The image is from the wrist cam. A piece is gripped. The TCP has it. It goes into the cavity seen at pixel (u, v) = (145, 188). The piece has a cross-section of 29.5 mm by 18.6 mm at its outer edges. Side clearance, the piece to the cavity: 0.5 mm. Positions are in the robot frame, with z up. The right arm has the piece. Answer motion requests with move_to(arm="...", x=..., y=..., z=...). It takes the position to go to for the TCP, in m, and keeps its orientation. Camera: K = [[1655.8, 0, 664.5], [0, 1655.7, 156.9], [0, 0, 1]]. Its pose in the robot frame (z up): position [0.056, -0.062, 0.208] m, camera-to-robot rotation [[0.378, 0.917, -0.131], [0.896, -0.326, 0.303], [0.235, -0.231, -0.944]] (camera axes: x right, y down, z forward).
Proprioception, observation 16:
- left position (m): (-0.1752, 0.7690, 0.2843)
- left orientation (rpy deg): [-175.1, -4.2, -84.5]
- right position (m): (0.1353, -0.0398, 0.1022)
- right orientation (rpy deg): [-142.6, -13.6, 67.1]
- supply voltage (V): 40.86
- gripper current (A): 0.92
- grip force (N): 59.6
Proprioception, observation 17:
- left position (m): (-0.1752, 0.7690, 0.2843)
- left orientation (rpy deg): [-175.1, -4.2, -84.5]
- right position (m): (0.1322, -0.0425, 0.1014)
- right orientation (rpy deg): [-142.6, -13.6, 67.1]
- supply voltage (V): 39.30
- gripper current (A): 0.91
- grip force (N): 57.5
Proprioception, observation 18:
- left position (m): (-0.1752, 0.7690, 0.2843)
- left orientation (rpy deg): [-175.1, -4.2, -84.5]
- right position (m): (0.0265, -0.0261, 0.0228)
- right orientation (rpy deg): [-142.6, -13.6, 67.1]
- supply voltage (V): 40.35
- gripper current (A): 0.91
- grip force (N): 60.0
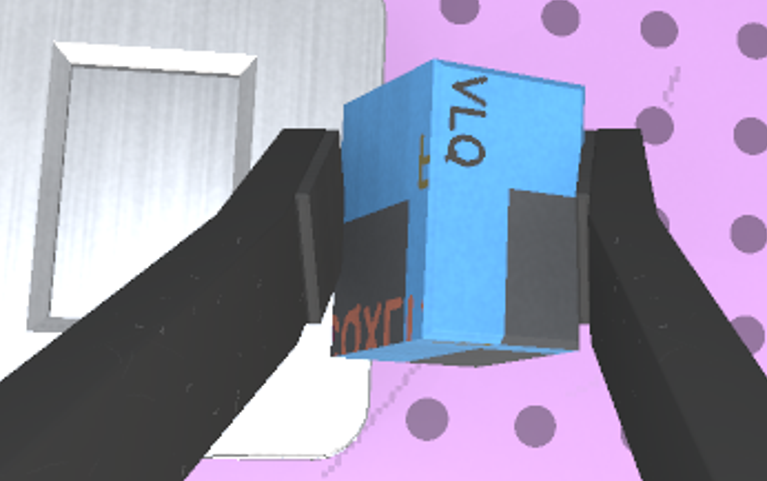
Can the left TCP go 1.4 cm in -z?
move_to(arm="left", x=-0.1752, y=0.7690, z=0.2703)

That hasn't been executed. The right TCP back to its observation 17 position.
move_to(arm="right", x=0.1322, y=-0.0425, z=0.1014)
